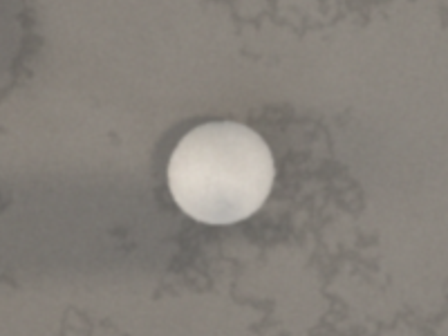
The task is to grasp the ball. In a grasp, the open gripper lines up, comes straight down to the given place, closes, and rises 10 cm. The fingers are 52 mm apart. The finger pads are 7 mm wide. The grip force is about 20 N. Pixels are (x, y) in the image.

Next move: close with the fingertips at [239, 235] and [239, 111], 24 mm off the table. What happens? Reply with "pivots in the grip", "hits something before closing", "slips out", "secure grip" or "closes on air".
secure grip
